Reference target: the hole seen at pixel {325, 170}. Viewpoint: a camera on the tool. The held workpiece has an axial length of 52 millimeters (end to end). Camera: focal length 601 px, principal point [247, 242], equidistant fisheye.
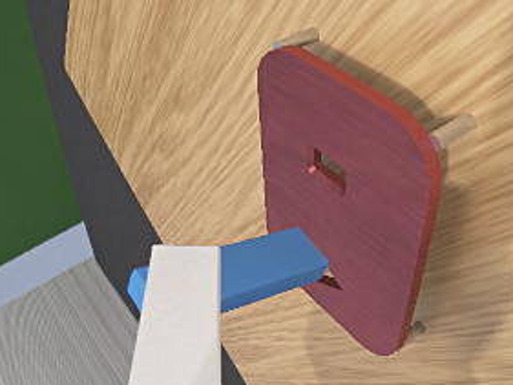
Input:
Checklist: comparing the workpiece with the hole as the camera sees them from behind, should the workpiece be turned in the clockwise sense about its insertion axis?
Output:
No
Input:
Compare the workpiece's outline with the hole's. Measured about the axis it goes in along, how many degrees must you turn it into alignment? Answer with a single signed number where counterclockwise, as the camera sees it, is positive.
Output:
+9 degrees
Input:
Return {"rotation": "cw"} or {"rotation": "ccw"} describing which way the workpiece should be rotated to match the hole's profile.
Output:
{"rotation": "ccw"}
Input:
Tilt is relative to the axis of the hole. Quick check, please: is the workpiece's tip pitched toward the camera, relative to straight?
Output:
No
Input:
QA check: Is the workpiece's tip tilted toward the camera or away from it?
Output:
The tip is tilted 16° away from the camera.
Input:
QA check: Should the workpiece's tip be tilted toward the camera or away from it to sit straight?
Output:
The tip should be tilted 16° toward the camera.
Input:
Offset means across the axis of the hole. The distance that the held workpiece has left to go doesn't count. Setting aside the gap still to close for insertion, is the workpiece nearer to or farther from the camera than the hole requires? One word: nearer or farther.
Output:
nearer
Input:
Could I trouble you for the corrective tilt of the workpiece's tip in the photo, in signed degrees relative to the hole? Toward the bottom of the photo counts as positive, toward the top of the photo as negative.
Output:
-12°
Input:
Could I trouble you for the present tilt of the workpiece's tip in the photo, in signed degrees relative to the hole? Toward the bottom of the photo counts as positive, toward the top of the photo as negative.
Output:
+12°
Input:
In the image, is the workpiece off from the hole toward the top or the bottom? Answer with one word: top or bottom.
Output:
bottom
